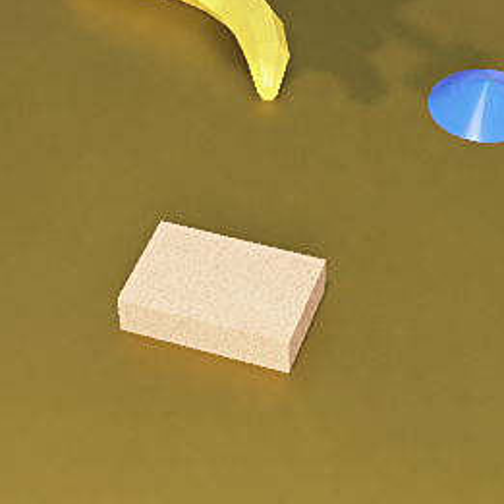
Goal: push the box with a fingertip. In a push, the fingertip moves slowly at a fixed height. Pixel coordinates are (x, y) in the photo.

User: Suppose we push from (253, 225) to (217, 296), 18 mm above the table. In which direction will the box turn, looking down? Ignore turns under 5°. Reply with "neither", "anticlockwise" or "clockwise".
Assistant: neither
